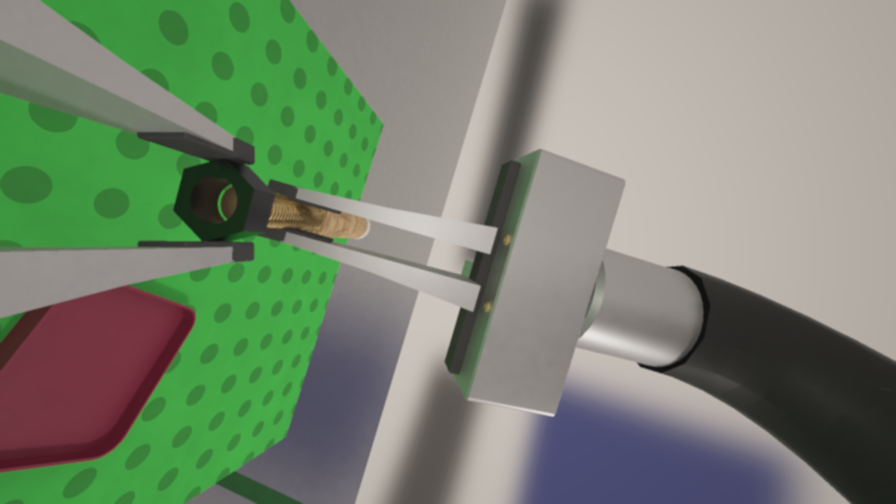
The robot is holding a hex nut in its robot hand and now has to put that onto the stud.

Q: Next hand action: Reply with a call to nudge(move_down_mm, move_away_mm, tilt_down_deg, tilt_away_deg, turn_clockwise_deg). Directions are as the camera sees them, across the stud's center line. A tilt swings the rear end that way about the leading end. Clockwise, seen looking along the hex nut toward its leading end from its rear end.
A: nudge(0.1, 0.1, 0, 0, 0)
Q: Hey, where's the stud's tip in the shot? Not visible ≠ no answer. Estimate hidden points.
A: (239, 204)
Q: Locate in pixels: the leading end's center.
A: (239, 204)
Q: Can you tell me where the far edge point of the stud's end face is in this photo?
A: (220, 201)
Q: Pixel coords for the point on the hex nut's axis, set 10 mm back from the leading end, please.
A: (220, 201)
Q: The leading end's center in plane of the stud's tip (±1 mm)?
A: yes
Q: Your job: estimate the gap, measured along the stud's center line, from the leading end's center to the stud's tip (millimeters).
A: 0.2 mm
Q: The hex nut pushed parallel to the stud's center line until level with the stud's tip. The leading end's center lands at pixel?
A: (239, 204)
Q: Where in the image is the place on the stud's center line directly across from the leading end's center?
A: (238, 204)
